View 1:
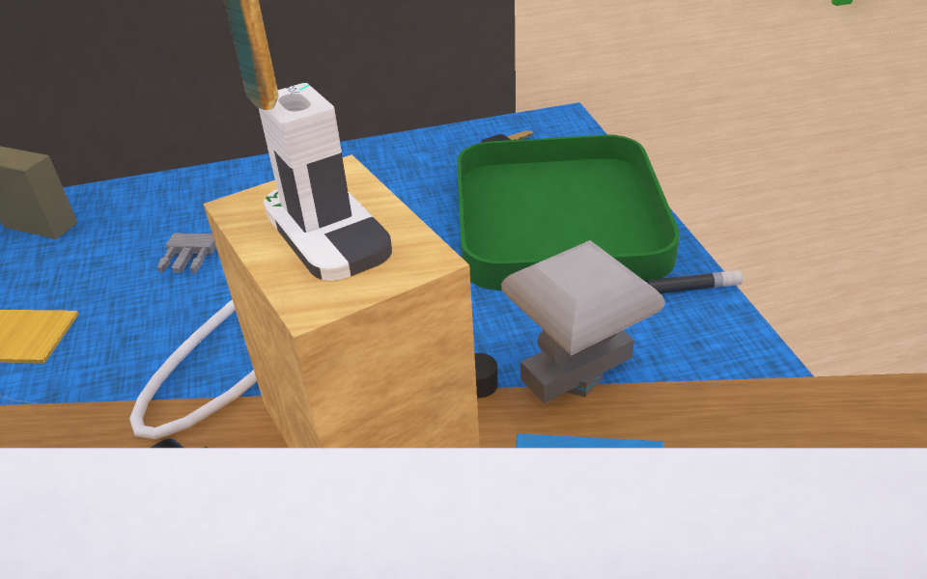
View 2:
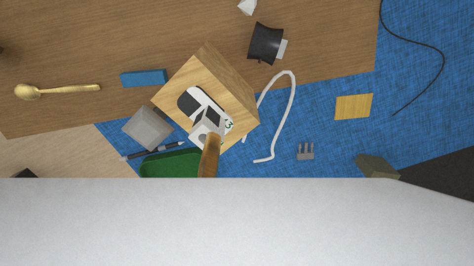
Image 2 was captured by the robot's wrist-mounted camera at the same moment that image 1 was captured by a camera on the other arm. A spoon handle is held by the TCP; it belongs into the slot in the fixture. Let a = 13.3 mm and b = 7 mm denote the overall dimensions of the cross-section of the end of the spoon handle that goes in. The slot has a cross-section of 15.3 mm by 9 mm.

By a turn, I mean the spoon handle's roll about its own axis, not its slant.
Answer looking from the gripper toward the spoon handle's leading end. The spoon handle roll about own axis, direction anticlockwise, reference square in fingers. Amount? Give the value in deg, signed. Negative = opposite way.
-28

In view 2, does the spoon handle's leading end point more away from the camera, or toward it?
Away

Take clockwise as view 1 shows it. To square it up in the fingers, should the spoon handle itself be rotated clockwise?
No

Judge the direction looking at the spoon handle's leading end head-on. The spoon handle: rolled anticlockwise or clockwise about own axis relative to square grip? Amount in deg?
Anticlockwise, 28°
